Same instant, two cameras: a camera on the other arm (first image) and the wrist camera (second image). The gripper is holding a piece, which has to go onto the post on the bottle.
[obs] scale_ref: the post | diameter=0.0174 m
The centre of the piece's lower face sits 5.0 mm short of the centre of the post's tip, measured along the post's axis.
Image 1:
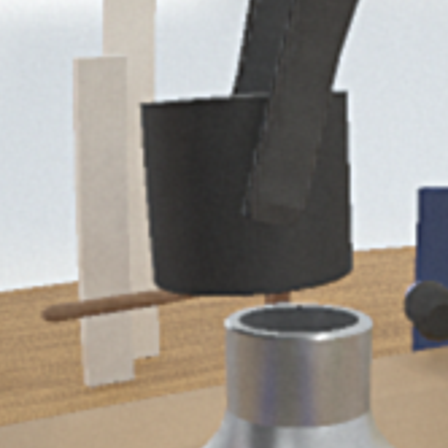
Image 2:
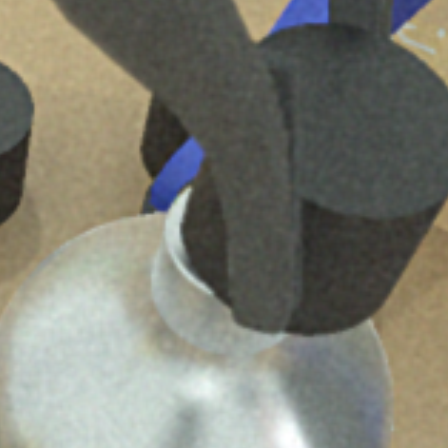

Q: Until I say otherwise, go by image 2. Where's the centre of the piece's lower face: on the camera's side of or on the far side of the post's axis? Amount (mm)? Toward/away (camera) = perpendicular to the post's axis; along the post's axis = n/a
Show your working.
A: Image 2: bottom at (291, 240), post at (245, 235)
Image 1: bottom at (253, 274), post at (298, 318)
Let g be the gap along the axis, d the offset away from image 2's camera, and s the offset to the right in image 2
s ≈ 4.9 mm
In image 2 it looks 1.0 mm out along the axis: 0.62 g + 0.79 d - 0.02 s = 1.0
In image 1 it looks 5.2 mm out along the axis: 0.97 g - 0.22 d - 0.06 s = 5.2
Solving: g = 5.1 mm, d = -2.6 mm
Answer: camera's side, 2.6 mm

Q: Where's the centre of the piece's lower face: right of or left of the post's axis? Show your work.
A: Bottom at (291, 240), post at (245, 235)
Gap along the axis ≈ 5.0 mm
Pushed straight on, it lands at (281, 268)
Its miss has a component of 44.9 px right
Scale that way ≈ 9.26 px/mm
Offset = 44.9 / 9.26 = 4.8 mm
Answer: right

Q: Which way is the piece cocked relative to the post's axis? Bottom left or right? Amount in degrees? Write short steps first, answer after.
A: Bottom at (291, 240)
20 mm back along its center line: (349, 122)
If it were straight, that would be at (337, 118)
The difference has a component of 12.8 px right
At about 10.53 px/mm, that's 12.8 / 10.53 = 1.2 mm
Its top leans asin(1.2 / 20) = 3° that way, so its bottom points left
Answer: left, 3 deg
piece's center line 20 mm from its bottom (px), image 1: (243, 104)
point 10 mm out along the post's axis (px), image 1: (299, 234)
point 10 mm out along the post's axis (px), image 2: (263, 178)
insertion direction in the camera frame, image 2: [-0.23, 0.61, 0.76]
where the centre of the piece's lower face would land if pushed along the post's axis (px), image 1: (253, 316)

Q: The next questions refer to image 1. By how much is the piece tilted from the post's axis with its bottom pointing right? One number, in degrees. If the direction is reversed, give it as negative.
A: 3
